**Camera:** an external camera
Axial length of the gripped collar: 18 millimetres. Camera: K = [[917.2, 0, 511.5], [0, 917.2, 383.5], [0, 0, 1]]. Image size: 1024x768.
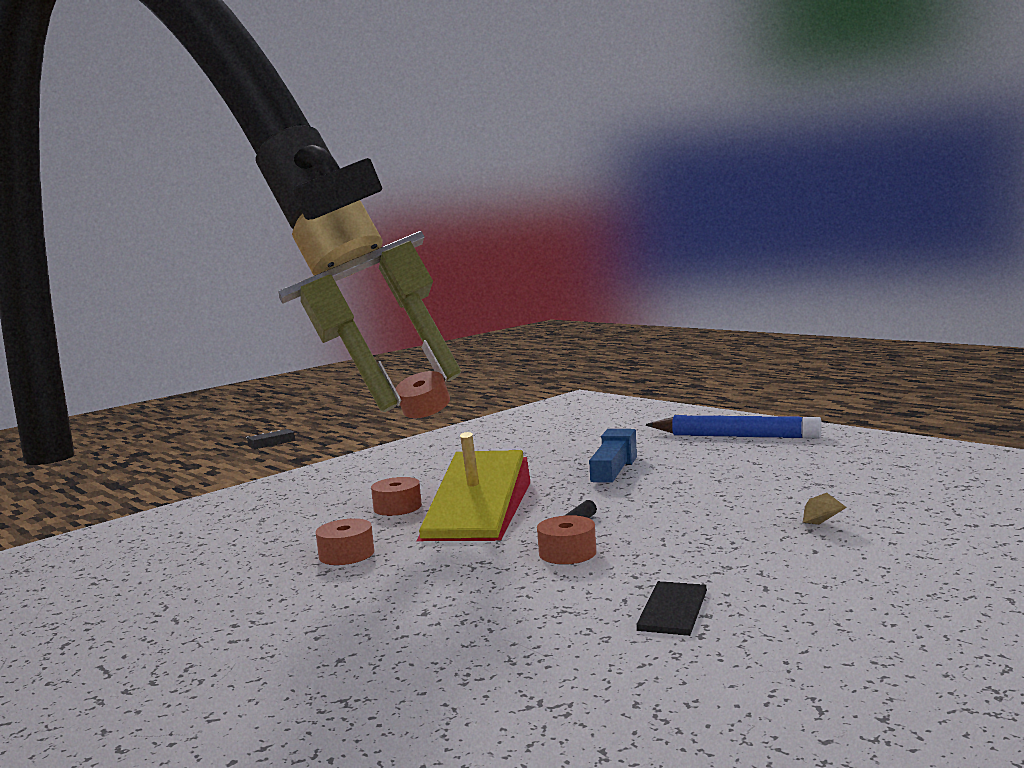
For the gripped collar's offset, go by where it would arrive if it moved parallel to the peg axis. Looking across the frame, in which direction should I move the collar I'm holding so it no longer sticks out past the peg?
To the right.
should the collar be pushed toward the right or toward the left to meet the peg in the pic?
toward the right
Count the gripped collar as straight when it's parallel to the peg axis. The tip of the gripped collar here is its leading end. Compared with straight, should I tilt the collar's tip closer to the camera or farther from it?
Closer to the camera.
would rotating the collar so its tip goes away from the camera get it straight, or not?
no
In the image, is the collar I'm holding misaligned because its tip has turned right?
Yes
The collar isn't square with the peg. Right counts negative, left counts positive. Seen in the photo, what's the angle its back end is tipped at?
9°
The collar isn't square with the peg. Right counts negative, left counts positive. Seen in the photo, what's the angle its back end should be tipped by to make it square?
-9°
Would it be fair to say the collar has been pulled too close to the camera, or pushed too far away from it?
pushed
